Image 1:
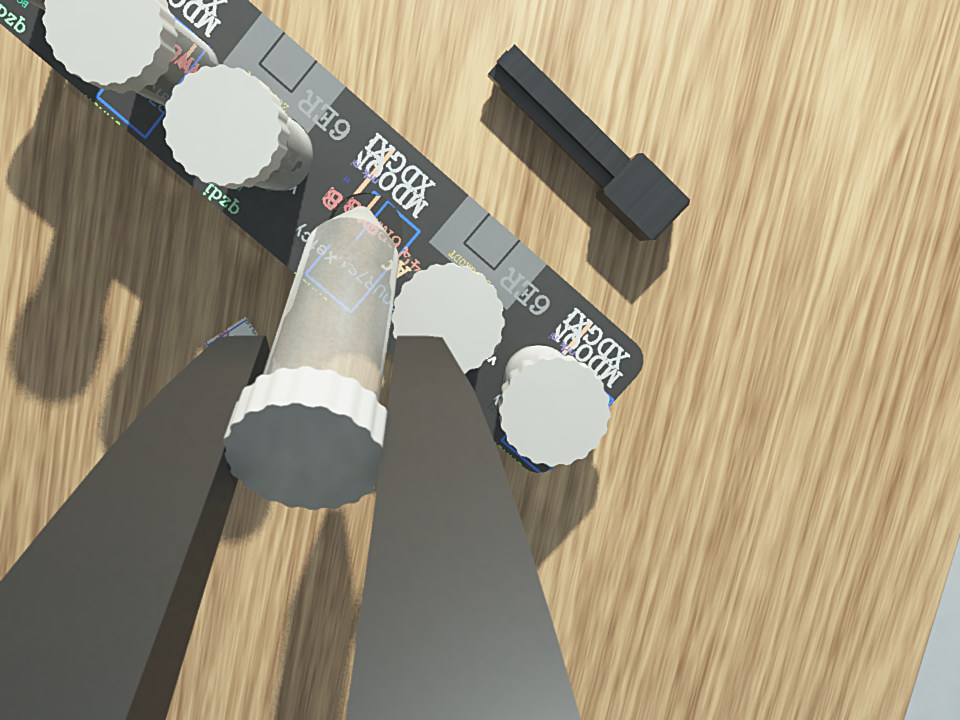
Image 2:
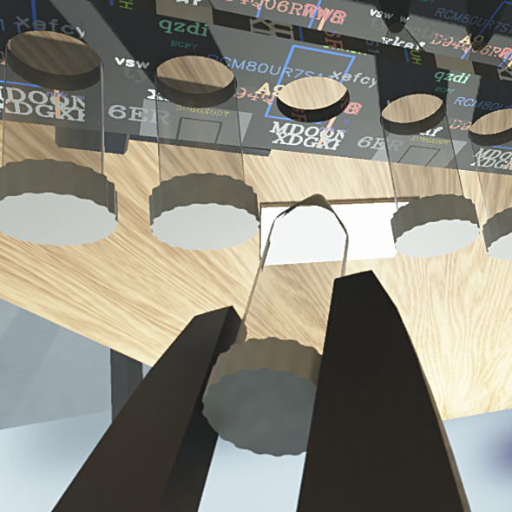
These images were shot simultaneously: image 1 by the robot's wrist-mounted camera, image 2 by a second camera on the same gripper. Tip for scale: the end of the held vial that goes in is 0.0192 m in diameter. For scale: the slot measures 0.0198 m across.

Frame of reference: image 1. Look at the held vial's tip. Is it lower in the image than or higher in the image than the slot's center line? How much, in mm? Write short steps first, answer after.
Tip at [361, 215], slot at [365, 231]
Gap along the axis ≈ 28.5 mm
Pushed straight in, it lands at [378, 221]
Its miss has a component of 9.4 px up in the image
Scale that way ≈ 3.87 px/mm
Offset = 9.4 / 3.87 = 2.4 mm
Final answer: 2.4 mm higher
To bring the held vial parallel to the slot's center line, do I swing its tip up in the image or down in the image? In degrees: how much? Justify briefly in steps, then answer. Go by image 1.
Tip at [361, 215]
50 mm back along its center line: [327, 363]
If it were straight, that would be at [313, 198]
The difference has a component of 166.7 px down in the image
At about 6.15 px/mm, that's 166.7 / 6.15 = 27.1 mm
Its back end leans asin(27.1 / 50) = 33° that way, so its tip points up in the image
Final answer: 33° down
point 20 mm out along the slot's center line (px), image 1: [352, 228]
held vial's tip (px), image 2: [317, 201]
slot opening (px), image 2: [313, 100]
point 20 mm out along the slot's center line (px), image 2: [322, 165]
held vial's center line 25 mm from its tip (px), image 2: [305, 258]
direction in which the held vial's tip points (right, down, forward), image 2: [0.00, -0.65, 0.76]
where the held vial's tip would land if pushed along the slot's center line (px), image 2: [305, 109]
